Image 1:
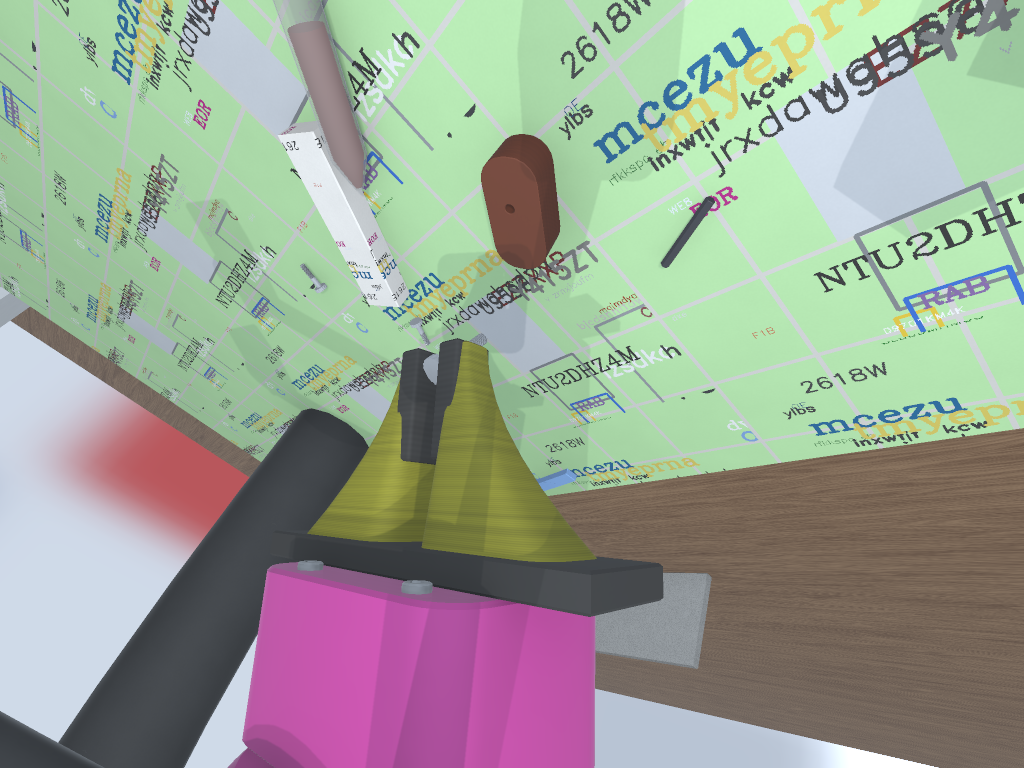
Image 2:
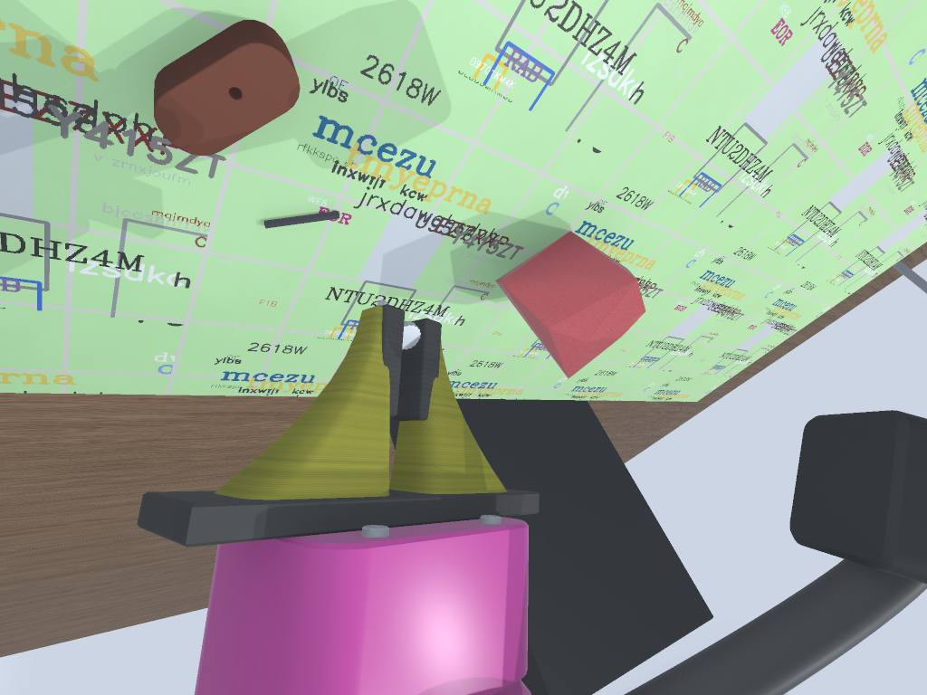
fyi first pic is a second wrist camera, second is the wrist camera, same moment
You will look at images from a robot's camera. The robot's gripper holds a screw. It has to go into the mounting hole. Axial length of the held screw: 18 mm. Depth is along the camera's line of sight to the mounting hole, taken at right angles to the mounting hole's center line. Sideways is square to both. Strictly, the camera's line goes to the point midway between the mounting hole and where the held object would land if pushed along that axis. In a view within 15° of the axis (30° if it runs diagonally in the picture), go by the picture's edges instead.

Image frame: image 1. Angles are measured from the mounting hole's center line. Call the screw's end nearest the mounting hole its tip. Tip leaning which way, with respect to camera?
Away from the camera.

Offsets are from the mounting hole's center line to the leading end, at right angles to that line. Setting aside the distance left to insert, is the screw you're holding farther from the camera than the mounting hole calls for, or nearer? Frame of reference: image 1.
Nearer

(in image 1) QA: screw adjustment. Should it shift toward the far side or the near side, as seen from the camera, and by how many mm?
Far side, 29 mm

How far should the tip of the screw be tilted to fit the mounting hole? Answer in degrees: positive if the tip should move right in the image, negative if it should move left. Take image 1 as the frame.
-18.4°
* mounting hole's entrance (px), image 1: (509, 209)
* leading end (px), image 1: (483, 338)
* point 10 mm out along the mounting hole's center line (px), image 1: (499, 223)
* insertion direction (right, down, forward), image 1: [0.37, -0.73, 0.58]
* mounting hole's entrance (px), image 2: (235, 93)
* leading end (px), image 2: (381, 304)
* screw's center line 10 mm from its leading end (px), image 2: (395, 322)
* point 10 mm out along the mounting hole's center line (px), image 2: (238, 109)
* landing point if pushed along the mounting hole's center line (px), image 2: (325, 143)
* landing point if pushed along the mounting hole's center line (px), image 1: (579, 174)
